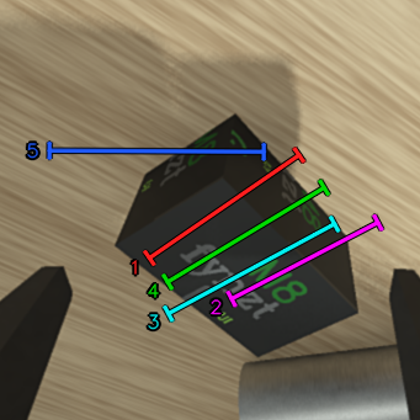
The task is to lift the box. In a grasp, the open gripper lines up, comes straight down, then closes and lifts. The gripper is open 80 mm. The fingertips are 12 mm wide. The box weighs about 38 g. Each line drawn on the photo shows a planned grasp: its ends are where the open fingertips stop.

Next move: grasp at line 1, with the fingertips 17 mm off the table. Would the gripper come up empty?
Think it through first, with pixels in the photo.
Open fingertips: [149, 258] and [299, 155]
Way in: clear.
The fingers overlap it by 23 mm from their tips.
Width at the pads: 48 mm
Once gripped, the pads press on it head-on.
Weight: about 38 g
Center of mass: [247, 240], 17 mm horizontally from the middle of where it's gripped
The pads can hold that.
Answer: No.
